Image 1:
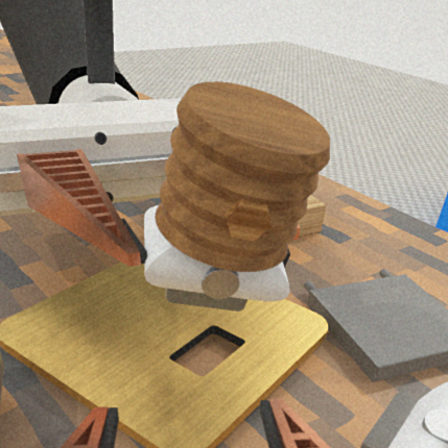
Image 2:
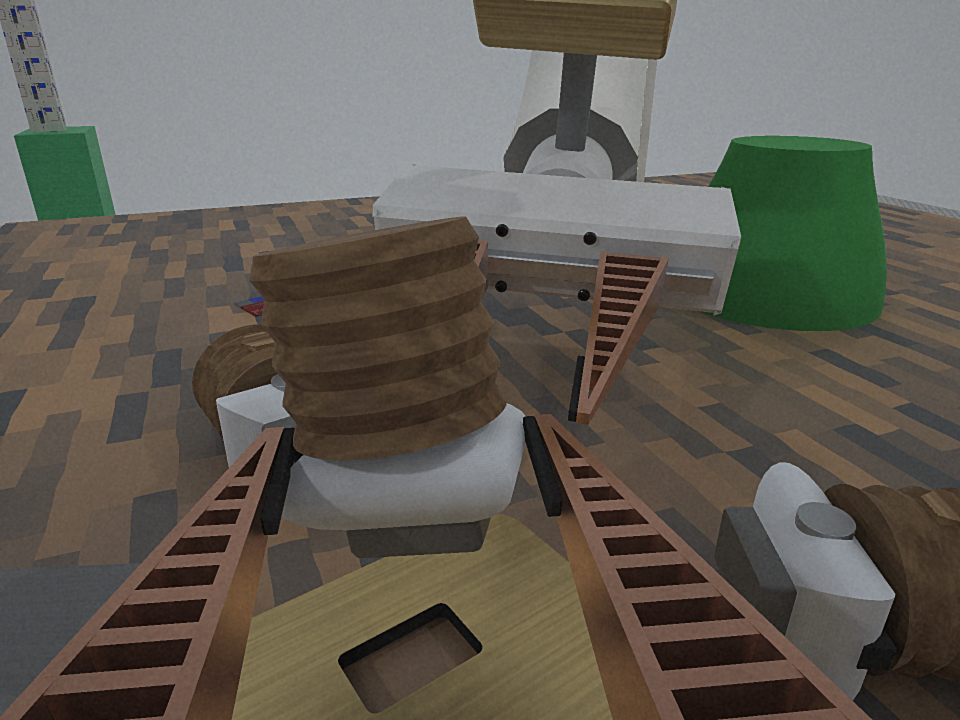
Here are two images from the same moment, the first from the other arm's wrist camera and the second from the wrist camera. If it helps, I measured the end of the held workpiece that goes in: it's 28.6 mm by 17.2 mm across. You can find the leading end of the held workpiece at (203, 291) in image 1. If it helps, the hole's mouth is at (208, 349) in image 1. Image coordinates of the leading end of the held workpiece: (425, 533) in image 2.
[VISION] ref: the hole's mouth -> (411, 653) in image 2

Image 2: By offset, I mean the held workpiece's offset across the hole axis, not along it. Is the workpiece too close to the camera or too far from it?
Too far
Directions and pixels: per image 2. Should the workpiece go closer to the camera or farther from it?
Closer
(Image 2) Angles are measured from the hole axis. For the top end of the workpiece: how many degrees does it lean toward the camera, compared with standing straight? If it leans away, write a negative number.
-12°
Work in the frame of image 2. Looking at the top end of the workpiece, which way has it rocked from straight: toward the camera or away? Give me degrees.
Away from the camera, 12°
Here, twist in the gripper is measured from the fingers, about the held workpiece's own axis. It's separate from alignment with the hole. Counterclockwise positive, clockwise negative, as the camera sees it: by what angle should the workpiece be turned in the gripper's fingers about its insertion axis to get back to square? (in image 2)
17°
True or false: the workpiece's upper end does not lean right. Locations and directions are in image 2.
true
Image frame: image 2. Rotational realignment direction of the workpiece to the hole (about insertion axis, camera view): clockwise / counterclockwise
counterclockwise
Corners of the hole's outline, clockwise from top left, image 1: (166, 357), (213, 323), (247, 341), (202, 377)
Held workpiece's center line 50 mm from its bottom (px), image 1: (245, 163)
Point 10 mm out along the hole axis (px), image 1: (209, 329)
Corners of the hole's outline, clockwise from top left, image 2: (334, 657), (443, 600), (486, 649), (371, 717)
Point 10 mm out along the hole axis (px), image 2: (409, 621)
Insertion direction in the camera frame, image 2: [0.00, 0.90, 0.43]
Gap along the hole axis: 31.2 mm
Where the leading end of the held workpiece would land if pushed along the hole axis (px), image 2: (429, 638)
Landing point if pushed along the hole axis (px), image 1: (201, 357)
